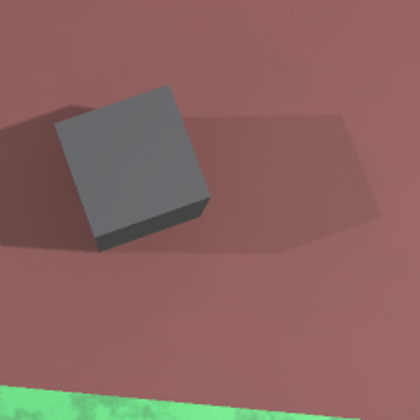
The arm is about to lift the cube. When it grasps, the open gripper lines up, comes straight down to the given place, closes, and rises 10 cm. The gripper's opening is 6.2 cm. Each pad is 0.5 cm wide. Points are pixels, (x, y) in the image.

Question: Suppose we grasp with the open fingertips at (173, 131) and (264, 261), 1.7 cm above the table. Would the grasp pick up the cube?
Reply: No
